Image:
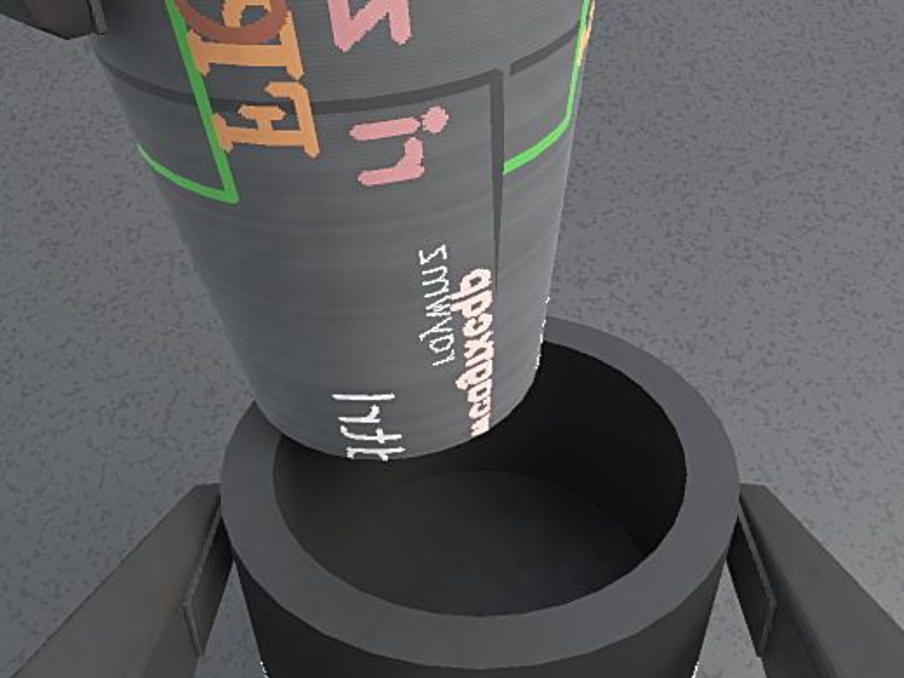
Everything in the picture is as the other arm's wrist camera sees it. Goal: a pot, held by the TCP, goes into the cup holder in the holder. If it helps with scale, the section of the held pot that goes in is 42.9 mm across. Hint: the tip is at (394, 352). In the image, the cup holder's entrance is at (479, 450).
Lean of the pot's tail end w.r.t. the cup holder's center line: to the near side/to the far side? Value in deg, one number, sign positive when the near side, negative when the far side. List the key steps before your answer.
Tip at (394, 352)
30 mm back along its center line: (369, 171)
If it were straight, that would be at (380, 161)
The difference has a component of 8.6 px to the near side
At about 3.41 px/mm, that's 8.6 / 3.41 = 2.5 mm
Its tail end leans asin(2.5 / 30) = 5° that way, so its tip points to the far side
Answer: 5

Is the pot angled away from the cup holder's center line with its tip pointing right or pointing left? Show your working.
Tip at (394, 352)
30 mm back along its center line: (369, 171)
If it were straight, that would be at (380, 161)
The difference has a component of 9.9 px left
At about 7.95 px/mm, that's 9.9 / 7.95 = 1.2 mm
Its tail end leans asin(1.2 / 30) = 2° that way, so its tip points right
Answer: right

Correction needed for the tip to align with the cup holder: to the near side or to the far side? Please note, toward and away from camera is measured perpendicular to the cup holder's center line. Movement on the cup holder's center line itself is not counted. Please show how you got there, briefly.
Tip at (394, 352), cup holder at (479, 450)
Gap along the axis ≈ 2.2 mm
Pushed straight in, it lands at (395, 364)
Its miss has a component of 88.9 px to the far side
Scale that way ≈ 4.45 px/mm
Offset = 88.9 / 4.45 = 20.0 mm
Answer: near side
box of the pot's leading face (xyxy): [249, 268, 538, 458]
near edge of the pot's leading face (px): (394, 458)
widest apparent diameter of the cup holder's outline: 413 px
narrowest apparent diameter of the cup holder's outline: 281 px
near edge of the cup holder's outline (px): (495, 616)
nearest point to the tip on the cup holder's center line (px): (479, 438)
